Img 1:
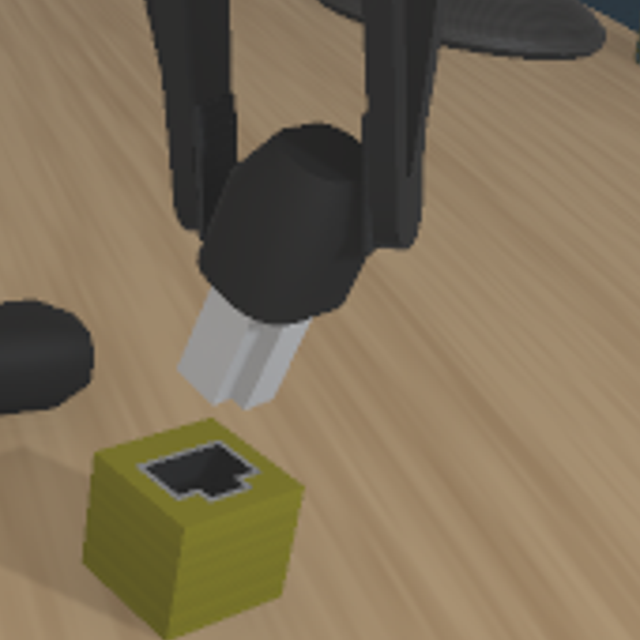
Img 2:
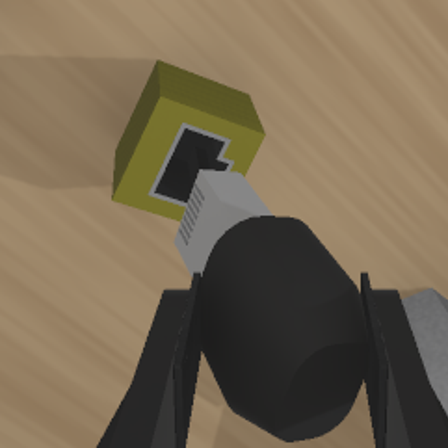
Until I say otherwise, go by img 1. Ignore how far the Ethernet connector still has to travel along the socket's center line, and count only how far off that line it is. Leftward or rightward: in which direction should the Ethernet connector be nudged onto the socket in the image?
Leftward
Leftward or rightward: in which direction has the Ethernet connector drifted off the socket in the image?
Rightward
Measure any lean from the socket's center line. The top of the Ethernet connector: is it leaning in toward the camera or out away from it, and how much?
In toward the camera, 11 degrees
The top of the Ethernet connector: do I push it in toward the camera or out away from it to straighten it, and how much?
Out away from the camera, 11 degrees
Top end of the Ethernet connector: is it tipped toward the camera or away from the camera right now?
toward
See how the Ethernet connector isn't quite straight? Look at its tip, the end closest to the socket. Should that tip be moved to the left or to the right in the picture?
Right
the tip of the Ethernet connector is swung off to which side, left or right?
left
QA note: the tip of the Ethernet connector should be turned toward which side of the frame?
Right
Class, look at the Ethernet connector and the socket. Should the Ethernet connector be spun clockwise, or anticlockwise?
clockwise
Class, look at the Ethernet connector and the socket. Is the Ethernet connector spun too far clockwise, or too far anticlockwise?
anticlockwise
